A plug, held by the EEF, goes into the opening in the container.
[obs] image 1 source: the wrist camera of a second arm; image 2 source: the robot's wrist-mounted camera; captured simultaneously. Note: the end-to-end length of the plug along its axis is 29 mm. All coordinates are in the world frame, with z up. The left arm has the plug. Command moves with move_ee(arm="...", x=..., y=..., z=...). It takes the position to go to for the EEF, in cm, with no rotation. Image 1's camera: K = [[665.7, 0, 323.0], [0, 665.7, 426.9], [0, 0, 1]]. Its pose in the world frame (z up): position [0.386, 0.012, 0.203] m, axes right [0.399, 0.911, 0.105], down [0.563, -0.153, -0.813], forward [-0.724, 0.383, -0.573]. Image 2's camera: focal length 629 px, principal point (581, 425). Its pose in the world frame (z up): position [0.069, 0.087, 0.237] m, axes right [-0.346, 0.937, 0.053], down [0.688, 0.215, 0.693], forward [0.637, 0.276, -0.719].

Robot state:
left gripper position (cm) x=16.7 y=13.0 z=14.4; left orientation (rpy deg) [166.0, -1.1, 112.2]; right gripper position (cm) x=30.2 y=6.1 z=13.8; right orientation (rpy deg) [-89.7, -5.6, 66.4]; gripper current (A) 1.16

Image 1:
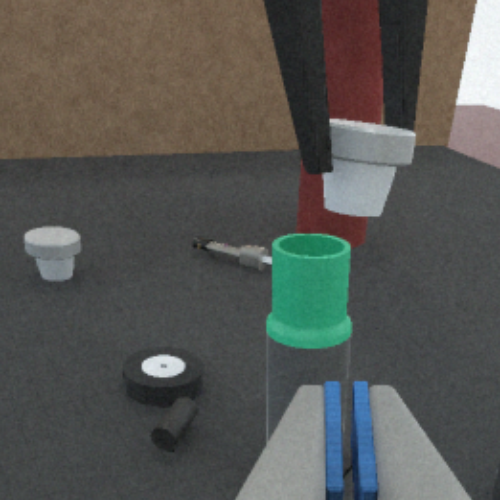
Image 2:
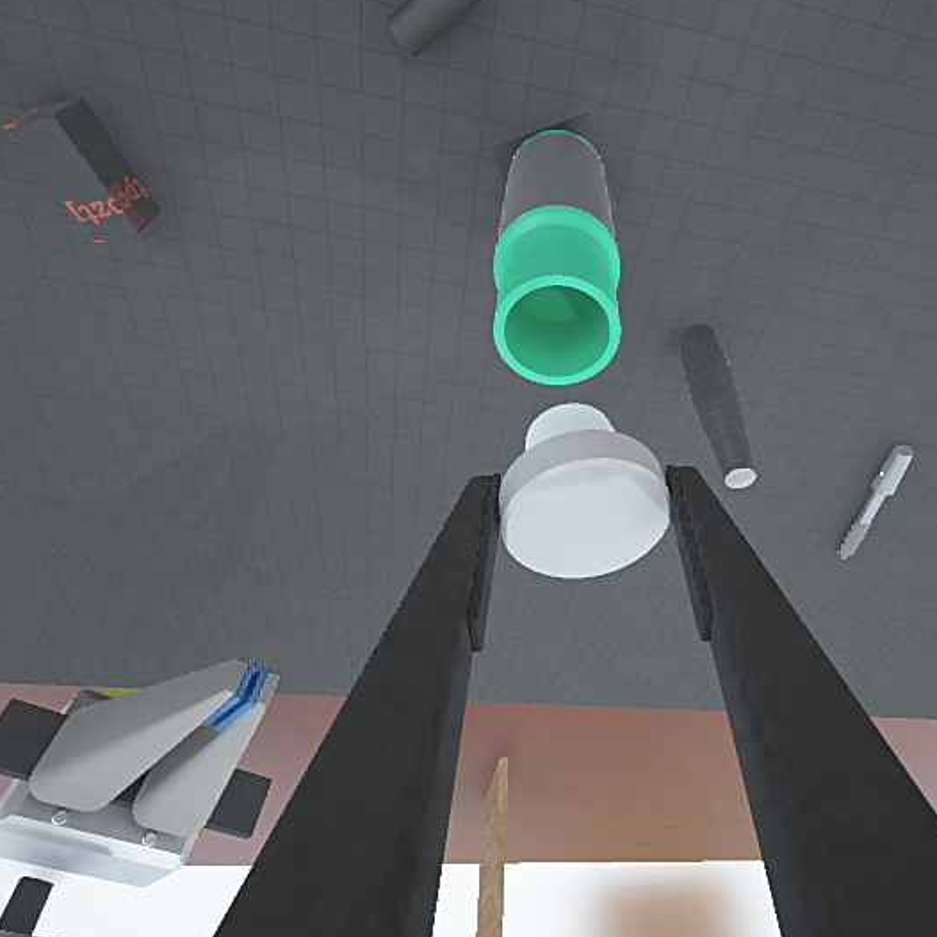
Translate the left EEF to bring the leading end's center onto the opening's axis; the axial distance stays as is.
move_ee(arm="left", x=15.0, y=12.1, z=14.3)
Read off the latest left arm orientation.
[166.0, -1.1, 112.2]
